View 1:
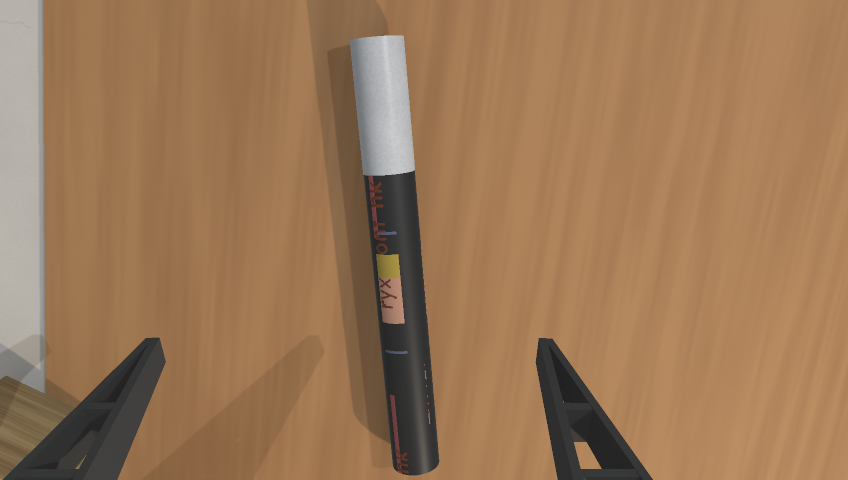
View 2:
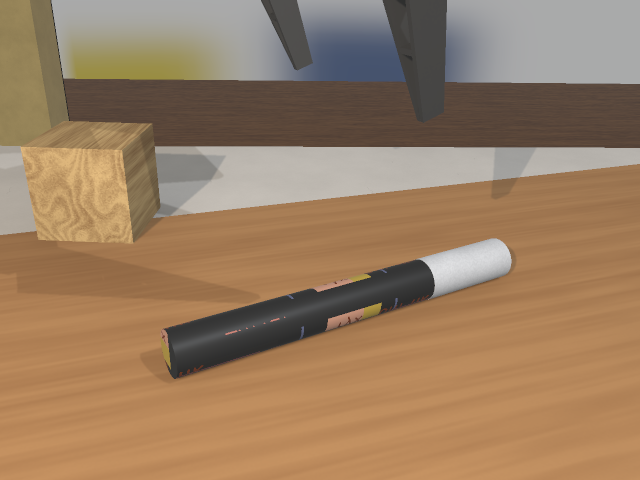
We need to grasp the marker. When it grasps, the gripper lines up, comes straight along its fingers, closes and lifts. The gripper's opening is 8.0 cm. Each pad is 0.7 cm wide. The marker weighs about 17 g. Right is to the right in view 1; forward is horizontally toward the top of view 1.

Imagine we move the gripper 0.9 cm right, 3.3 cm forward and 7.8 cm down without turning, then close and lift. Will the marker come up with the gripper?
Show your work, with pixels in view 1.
Open fingertips: [273, 158] and [528, 158]
Their height above the table: 0.5 cm
Way in: clear.
The fingers overlap it by 1.3 cm from their tips.
Width at the pads: 1.6 cm
Once gripped, the pads press on it head-on.
Weight: about 17 g
Center of mass: [397, 263]
The pads can hold that.
Answer: Yes

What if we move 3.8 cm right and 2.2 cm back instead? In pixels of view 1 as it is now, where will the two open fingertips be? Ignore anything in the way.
[342, 443] and [703, 443]

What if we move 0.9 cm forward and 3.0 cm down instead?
[202, 272] and [518, 273]
